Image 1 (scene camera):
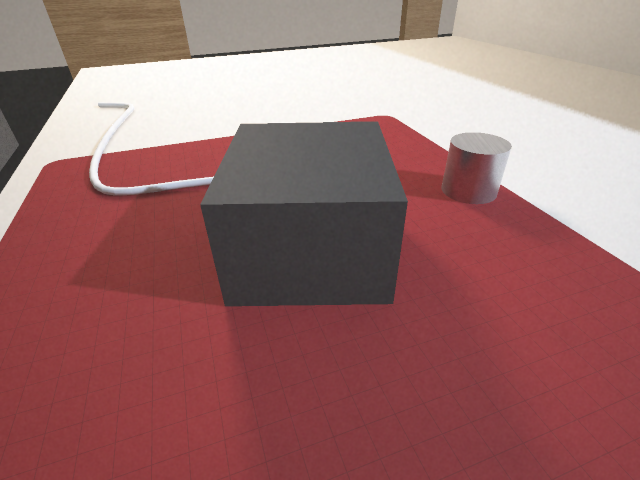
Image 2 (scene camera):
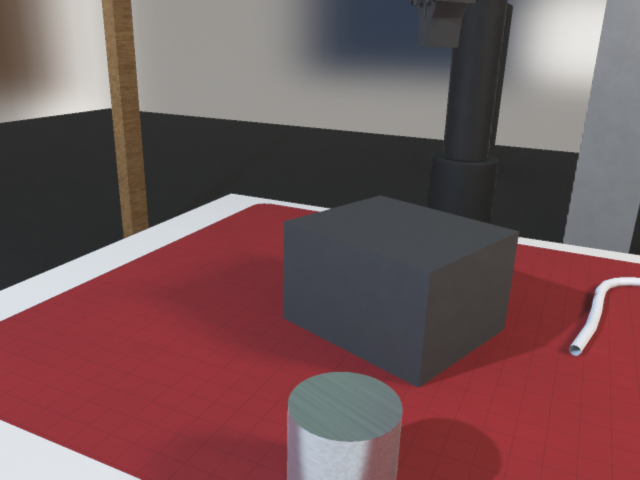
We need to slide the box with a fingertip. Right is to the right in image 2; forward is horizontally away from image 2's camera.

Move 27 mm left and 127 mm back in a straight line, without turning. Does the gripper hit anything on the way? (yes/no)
no
